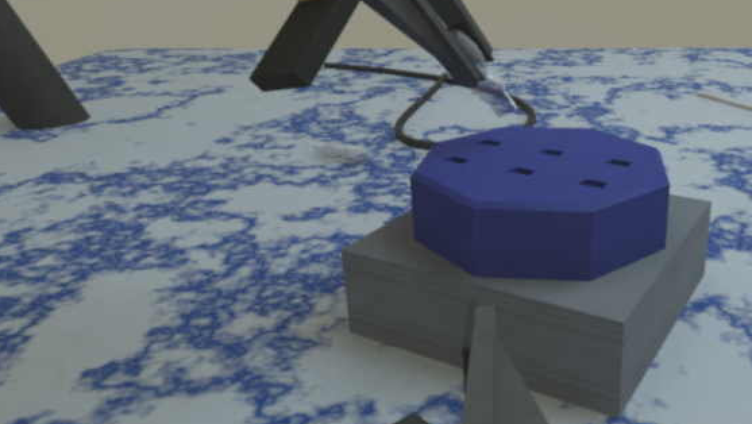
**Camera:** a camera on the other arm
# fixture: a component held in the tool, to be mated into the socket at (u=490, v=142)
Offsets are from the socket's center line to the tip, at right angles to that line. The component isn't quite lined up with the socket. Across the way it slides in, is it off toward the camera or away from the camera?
away
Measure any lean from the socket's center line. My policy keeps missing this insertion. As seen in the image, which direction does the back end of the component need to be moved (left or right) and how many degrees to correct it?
Right, 28 degrees
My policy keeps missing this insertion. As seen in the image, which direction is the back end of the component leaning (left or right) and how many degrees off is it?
Left, 28 degrees
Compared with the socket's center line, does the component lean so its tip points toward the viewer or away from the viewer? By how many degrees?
30 degrees away
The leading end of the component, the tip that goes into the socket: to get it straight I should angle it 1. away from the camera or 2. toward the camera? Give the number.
2
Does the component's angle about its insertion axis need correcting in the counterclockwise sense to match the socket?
No.
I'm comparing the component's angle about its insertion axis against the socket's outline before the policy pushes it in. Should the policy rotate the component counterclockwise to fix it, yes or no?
No.
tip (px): x=508, y=110
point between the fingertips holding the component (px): x=479, y=71
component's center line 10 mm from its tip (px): x=495, y=93
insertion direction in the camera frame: [0.00, 0.93, 0.36]
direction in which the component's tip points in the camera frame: [0.45, 0.55, 0.71]
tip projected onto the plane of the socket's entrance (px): x=508, y=138
